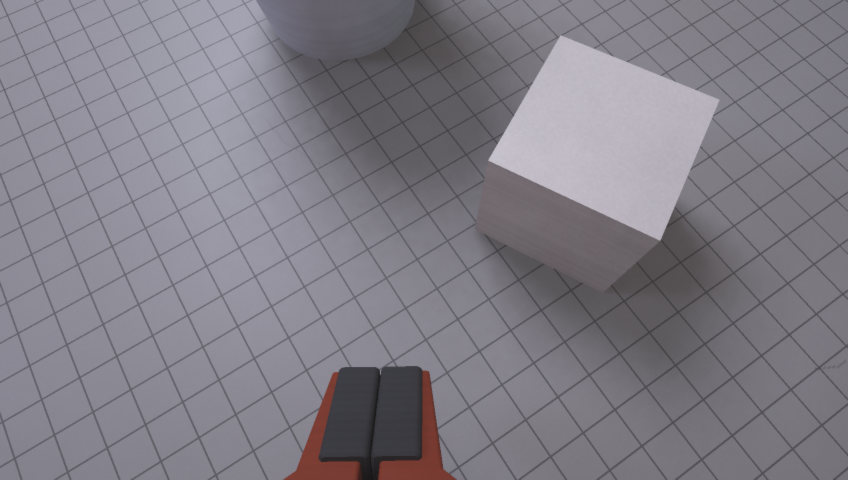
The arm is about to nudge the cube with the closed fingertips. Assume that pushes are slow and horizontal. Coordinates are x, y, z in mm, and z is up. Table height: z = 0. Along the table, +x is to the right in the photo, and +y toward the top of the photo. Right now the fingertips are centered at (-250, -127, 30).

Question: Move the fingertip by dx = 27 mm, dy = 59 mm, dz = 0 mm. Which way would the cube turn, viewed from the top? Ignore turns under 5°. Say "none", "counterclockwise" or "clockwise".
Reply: clockwise
